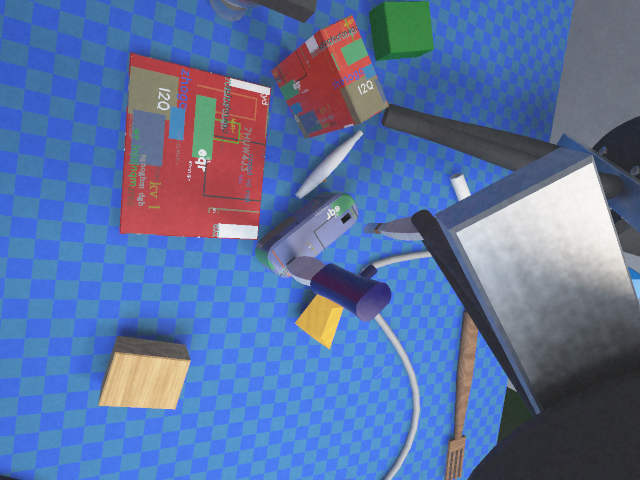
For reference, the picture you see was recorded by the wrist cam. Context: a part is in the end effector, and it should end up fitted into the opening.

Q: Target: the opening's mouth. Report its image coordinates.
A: (346, 218)

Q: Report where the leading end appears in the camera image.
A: (366, 228)

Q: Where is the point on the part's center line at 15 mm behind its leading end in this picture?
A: (387, 228)

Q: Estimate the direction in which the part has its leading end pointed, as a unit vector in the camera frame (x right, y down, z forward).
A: [-0.62, 0.00, 0.78]

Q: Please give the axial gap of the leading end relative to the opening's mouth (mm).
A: 11.8 mm

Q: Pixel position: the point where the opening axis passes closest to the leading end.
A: (357, 220)

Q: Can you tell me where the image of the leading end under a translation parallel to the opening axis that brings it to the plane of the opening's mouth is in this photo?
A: (354, 226)

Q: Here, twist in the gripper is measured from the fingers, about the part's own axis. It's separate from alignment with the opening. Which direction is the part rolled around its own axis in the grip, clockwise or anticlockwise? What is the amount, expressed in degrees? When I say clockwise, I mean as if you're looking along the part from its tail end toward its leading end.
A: Can't tell exactly from this view: probably between 9° clockwise and 19° anticlockwise. I'd look again from closer, or from another side.

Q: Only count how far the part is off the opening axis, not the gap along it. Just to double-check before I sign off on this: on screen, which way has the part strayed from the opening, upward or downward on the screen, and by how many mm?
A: Downward, 3.8 mm

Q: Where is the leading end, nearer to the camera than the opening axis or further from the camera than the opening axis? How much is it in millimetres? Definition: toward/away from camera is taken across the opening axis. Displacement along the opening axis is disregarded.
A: further, 6.9 mm

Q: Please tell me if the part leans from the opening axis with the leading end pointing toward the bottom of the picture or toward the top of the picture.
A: down

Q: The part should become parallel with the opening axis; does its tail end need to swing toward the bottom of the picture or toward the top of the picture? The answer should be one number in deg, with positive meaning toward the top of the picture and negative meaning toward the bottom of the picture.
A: -7

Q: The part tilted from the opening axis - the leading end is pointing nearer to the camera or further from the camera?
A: nearer

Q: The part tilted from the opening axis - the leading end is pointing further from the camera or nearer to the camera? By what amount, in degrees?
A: nearer, 11°

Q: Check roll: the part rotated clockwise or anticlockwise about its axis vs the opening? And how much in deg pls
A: Can't tell exactly from this view: probably between 16° clockwise and 12° anticlockwise. A closer look or another angle would help.

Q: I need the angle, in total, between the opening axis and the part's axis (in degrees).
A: 13°
